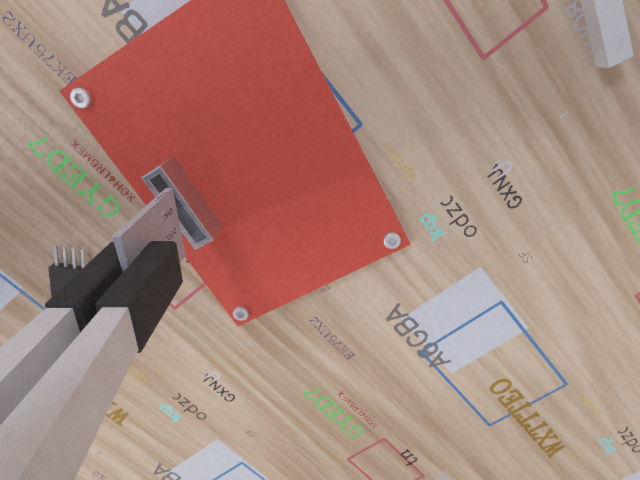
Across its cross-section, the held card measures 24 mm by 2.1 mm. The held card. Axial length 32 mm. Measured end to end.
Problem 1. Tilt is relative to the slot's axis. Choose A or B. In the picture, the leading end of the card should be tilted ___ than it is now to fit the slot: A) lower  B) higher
A

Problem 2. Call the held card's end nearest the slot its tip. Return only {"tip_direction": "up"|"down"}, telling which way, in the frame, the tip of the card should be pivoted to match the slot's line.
{"tip_direction": "down"}
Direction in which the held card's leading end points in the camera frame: [0.10, -0.47, 0.88]
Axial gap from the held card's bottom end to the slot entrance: 8.1 mm
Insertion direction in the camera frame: [0.02, -0.41, 0.91]
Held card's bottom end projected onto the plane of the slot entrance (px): (184,214)
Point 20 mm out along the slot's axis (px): (156,233)
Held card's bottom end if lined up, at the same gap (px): (170,218)

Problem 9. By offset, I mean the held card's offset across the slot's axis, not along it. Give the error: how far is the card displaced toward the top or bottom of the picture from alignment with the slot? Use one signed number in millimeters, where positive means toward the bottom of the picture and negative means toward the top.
+1.4 mm

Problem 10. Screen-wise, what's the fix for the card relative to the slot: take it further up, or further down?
Take it further up on the screen.
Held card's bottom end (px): (176,222)

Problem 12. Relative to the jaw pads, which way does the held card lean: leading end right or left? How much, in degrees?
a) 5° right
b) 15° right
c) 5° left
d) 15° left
a

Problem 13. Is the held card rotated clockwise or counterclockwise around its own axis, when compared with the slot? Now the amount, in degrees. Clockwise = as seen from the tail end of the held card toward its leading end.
28° clockwise

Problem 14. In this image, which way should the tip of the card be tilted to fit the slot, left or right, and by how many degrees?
Left, 5 degrees
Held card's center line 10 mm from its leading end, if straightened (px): (165,235)
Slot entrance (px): (178,210)
